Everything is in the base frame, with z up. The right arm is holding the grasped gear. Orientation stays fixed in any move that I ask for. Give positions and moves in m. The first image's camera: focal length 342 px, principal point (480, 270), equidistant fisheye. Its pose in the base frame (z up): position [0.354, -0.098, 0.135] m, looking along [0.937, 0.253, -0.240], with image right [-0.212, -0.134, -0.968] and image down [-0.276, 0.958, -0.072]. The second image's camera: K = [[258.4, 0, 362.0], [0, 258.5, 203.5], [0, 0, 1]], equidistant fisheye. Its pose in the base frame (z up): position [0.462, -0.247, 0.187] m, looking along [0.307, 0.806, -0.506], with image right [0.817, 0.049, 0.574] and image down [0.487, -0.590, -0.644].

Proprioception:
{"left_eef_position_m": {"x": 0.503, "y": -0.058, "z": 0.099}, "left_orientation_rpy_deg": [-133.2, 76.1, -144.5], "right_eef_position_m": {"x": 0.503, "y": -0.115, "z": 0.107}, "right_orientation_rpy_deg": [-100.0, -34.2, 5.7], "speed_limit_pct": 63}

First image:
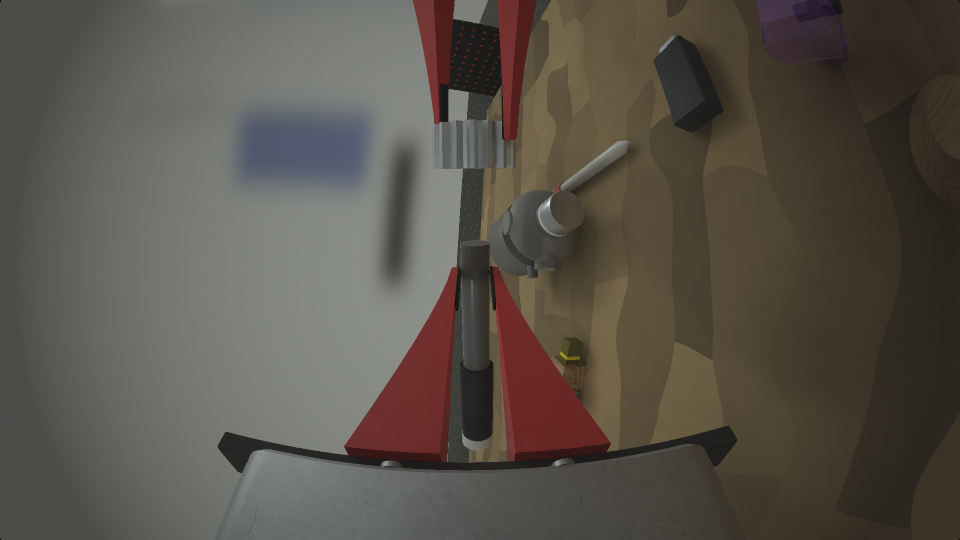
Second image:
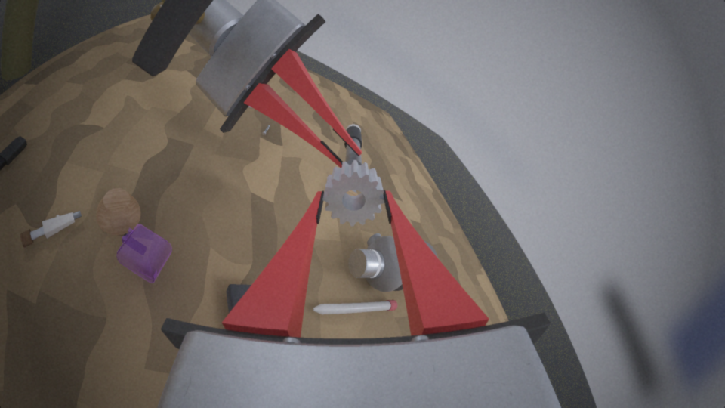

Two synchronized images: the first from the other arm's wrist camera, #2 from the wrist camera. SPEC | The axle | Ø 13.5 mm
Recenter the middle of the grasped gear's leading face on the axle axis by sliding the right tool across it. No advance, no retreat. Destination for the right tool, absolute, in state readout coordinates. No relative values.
{"x": 0.503, "y": -0.115, "z": 0.107}

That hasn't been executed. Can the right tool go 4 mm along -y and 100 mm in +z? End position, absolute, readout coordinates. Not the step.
{"x": 0.503, "y": -0.119, "z": 0.207}
